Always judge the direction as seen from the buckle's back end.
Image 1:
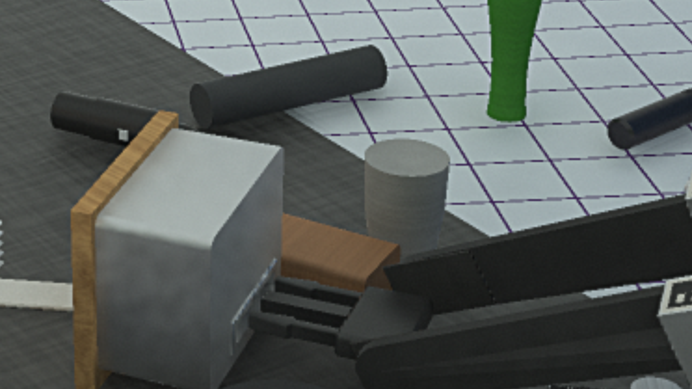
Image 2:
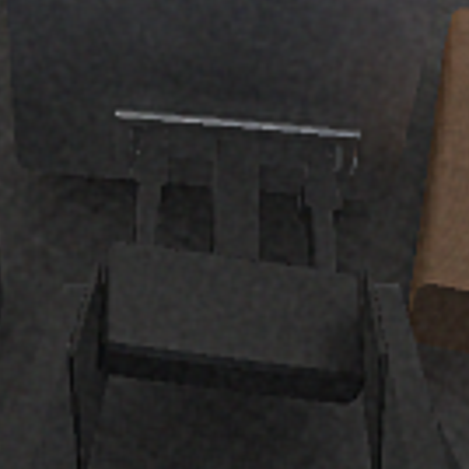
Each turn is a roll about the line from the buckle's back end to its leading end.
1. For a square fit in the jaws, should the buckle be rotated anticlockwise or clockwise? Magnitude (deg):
12 deg anticlockwise

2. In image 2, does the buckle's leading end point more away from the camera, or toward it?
away

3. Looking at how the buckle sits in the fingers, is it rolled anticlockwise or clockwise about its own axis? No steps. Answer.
clockwise
